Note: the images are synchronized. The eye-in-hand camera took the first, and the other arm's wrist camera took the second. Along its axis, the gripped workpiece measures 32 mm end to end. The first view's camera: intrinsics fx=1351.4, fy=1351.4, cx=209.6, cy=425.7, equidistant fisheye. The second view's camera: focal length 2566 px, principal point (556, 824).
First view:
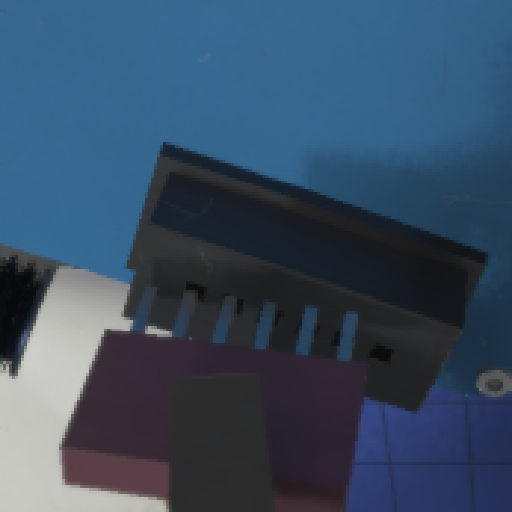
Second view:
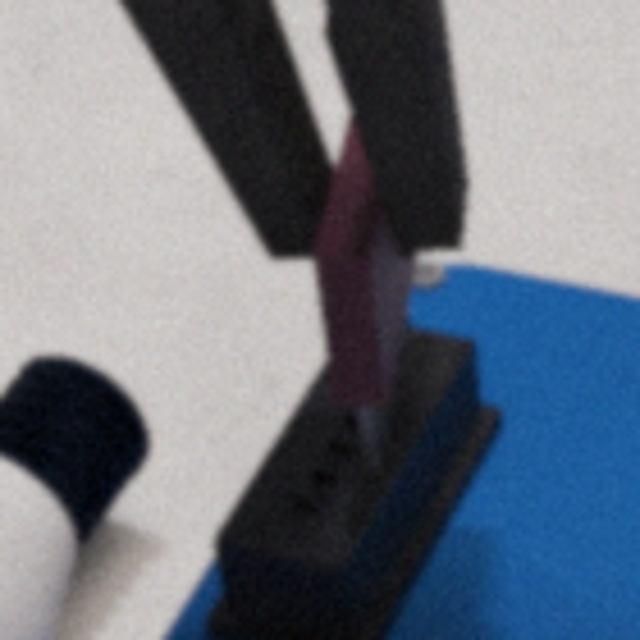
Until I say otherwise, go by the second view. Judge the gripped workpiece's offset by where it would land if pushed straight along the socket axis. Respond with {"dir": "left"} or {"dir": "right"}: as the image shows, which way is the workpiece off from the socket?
{"dir": "right"}
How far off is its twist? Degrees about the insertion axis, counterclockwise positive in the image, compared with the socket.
+14
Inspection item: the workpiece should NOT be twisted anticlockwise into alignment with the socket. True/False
True
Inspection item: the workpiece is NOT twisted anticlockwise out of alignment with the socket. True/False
False
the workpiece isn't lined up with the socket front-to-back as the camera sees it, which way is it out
back, away from the camera
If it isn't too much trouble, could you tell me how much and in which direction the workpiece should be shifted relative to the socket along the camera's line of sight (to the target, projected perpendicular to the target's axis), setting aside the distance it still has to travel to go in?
3 mm toward the camera
